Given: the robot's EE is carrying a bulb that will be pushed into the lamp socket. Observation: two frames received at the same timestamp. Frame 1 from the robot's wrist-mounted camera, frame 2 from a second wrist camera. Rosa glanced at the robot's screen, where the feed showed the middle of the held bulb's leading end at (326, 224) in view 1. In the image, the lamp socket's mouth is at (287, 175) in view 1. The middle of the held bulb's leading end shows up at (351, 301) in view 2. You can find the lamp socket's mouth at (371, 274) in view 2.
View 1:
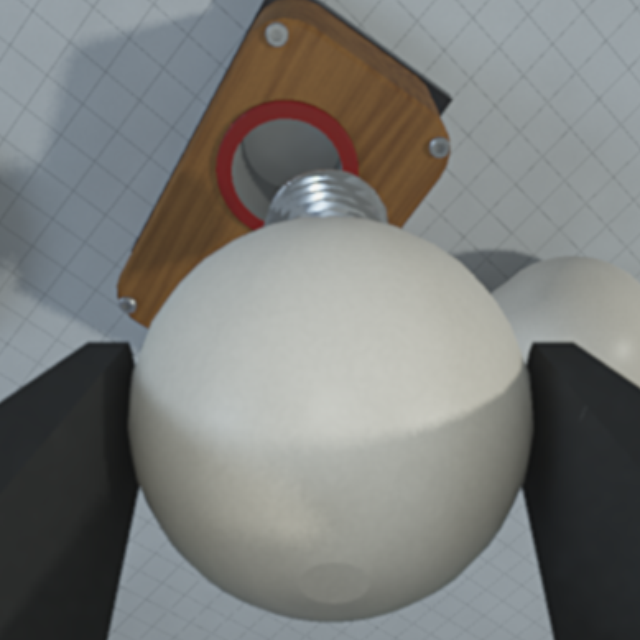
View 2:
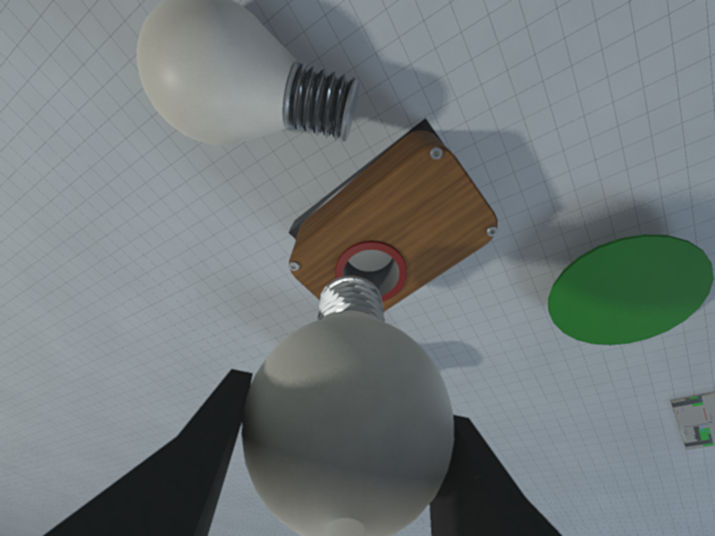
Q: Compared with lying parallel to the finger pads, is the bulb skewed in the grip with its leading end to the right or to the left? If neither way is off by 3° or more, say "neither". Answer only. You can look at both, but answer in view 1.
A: neither
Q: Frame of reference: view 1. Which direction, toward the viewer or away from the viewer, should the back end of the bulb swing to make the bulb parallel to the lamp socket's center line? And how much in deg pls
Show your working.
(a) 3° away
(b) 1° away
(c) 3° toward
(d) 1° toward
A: If it were straight, the bulb would be seen about 24° from end-on
It's seen about 27° from end-on
Its back end leans 27 - 24 = 3° away from the viewer, so its leading end points toward the viewer
Answer: c
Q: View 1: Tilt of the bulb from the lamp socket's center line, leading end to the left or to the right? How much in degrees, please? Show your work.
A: Leading end at (326, 224)
50 mm back along its center line: (329, 375)
If it were straight, that would be at (324, 362)
The difference has a component of 6.4 px to the right
At about 6.6 px/mm, that's 6.4 / 6.6 = 1.0 mm
Its back end leans asin(1.0 / 50) = 1° that way, so its leading end points to the left
Answer: left, 1°
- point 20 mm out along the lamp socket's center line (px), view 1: (282, 207)
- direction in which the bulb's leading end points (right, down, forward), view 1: [-0.01, -0.61, 0.79]
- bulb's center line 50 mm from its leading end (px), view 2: (349, 393)
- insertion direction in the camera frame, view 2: [0.00, -0.50, 0.86]
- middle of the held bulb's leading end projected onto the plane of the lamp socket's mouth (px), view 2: (352, 268)
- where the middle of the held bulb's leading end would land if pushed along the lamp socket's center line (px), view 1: (327, 178)
